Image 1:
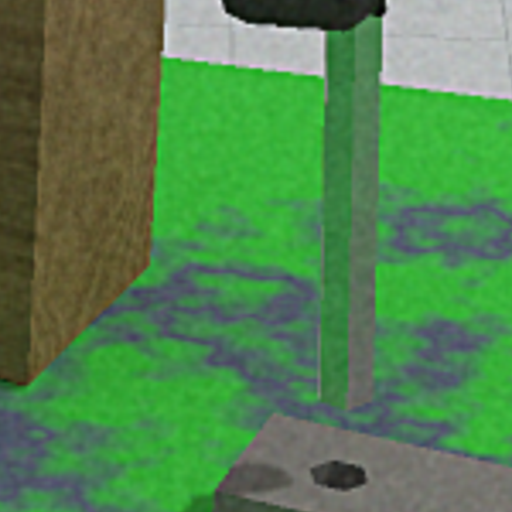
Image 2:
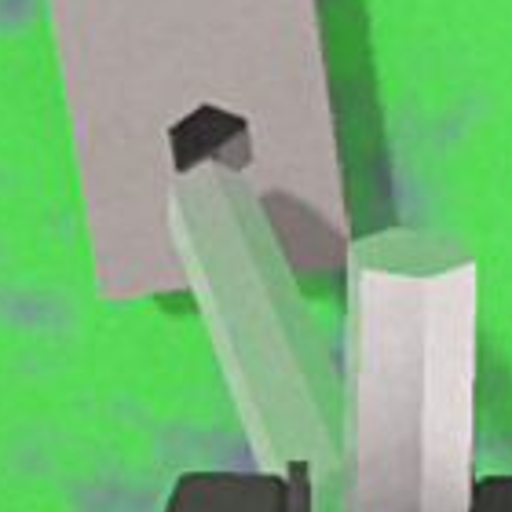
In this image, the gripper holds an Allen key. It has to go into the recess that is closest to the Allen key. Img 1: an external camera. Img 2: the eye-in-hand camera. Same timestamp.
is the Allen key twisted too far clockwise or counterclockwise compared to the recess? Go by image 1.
clockwise
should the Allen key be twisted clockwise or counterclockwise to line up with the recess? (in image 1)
counterclockwise
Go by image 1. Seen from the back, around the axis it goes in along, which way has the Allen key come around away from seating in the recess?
Clockwise
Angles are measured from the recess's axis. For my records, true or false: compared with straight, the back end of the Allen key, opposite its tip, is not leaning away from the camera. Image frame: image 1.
True
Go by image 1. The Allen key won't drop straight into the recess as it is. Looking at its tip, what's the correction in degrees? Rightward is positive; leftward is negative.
-3°
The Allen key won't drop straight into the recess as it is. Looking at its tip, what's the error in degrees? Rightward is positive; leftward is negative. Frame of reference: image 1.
+3°
